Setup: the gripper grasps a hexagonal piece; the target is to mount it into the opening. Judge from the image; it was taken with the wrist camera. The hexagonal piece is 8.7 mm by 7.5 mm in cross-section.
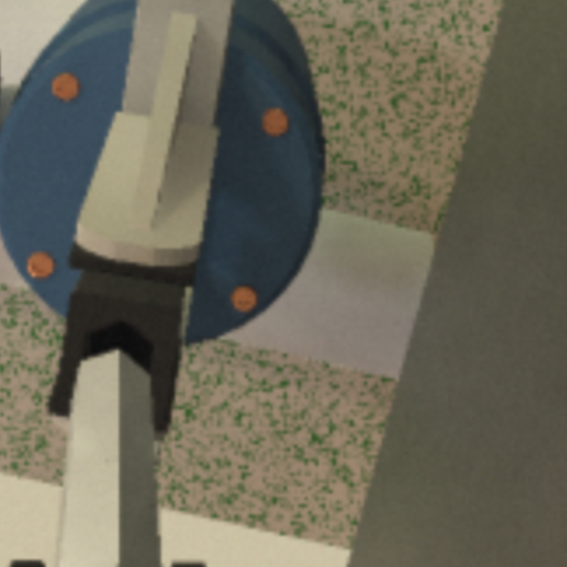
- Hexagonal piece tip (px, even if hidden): (111, 387)
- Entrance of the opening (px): (117, 359)
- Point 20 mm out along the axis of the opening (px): (106, 400)
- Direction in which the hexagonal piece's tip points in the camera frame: [-0.10, -0.19, 0.98]
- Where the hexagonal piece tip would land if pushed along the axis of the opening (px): (126, 329)
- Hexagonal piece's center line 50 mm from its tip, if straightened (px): (67, 546)
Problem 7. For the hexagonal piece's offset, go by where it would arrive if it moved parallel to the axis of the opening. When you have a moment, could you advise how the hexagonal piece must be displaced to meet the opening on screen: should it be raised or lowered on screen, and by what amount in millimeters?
Lowered, 3.7 mm
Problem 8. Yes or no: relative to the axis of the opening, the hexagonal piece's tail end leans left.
No
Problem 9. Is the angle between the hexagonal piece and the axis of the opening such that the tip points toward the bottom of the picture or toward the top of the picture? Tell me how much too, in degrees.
Up, 1°
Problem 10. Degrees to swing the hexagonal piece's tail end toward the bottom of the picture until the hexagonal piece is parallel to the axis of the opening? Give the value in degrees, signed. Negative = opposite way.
-1
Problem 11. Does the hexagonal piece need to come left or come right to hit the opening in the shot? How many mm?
Left, 1.2 mm
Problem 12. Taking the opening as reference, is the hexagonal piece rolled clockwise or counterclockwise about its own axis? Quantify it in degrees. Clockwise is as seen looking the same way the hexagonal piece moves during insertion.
Clockwise, 4°
